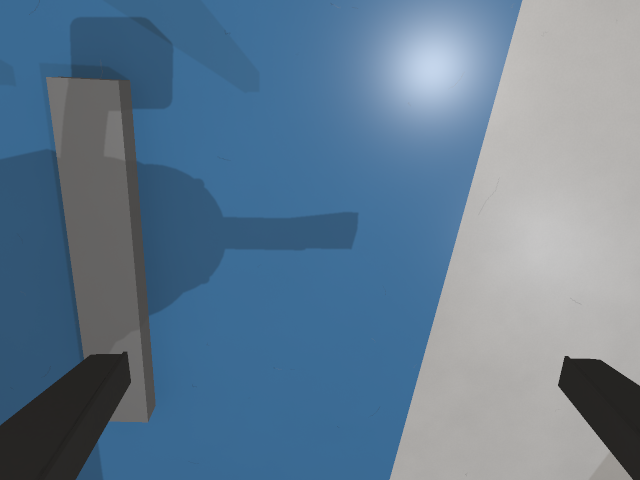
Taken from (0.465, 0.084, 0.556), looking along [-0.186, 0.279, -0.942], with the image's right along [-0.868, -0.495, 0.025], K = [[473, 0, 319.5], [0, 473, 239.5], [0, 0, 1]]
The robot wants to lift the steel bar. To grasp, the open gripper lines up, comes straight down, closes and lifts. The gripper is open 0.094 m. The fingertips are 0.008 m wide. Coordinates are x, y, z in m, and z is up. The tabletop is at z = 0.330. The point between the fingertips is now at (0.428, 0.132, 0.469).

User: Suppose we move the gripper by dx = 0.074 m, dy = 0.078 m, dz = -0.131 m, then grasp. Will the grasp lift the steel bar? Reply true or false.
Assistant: true

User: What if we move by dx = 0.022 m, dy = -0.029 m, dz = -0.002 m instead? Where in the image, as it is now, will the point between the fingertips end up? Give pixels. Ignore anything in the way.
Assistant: (327, 203)

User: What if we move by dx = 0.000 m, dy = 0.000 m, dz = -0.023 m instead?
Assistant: (341, 316)

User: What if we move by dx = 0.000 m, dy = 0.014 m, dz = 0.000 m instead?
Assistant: (317, 413)

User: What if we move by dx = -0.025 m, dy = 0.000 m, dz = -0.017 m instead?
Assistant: (424, 368)

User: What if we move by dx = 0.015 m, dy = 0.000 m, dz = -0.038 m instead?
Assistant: (292, 268)

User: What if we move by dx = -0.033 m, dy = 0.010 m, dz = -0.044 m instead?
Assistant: (408, 353)

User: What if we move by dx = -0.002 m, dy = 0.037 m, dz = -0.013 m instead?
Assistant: (279, 448)

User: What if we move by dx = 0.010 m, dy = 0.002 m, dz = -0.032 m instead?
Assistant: (306, 290)
